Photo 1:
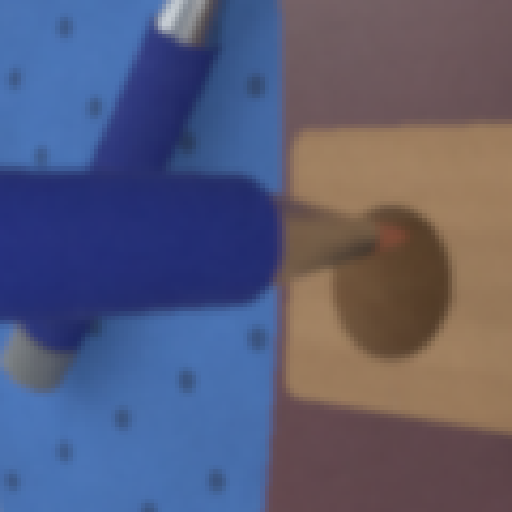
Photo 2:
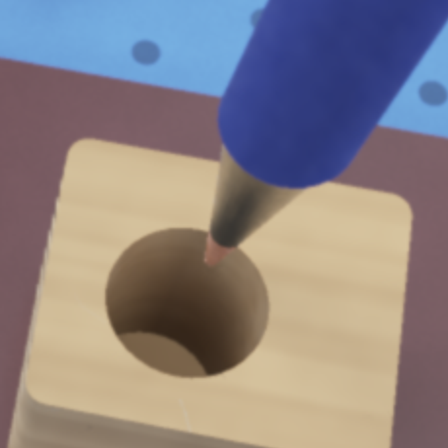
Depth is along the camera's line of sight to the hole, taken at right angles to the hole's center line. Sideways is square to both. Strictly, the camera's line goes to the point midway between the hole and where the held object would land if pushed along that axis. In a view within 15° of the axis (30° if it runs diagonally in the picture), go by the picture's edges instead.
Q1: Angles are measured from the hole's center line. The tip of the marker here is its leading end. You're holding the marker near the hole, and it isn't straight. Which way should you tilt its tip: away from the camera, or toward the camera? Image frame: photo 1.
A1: toward
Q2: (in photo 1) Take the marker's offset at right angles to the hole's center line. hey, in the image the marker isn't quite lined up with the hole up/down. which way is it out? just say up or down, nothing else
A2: up
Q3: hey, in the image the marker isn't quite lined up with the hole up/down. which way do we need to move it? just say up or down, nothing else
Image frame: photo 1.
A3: down
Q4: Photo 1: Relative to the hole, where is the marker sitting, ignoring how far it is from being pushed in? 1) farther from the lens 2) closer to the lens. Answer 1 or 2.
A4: 2
